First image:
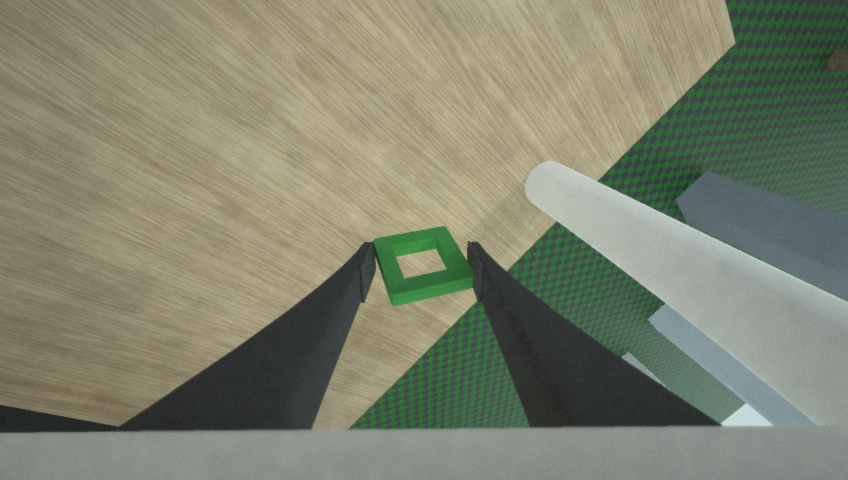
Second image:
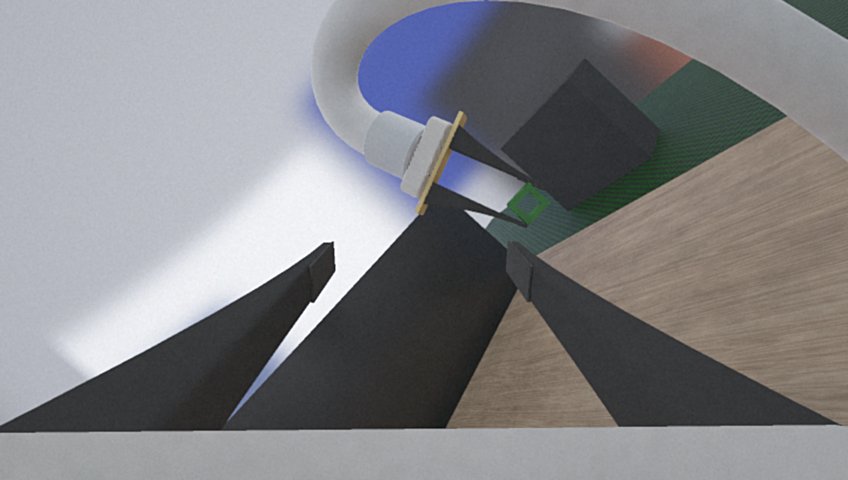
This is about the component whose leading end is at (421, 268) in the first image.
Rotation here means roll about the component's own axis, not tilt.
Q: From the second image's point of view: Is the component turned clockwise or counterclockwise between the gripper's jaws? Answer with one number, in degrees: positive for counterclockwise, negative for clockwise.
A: -18
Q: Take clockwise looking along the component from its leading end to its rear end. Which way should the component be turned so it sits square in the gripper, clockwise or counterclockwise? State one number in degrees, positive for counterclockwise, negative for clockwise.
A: 18
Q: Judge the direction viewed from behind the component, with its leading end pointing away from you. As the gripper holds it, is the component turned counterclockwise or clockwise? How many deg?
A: Counterclockwise, 18°
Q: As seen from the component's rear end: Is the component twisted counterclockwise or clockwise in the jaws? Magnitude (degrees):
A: Counterclockwise, 18°
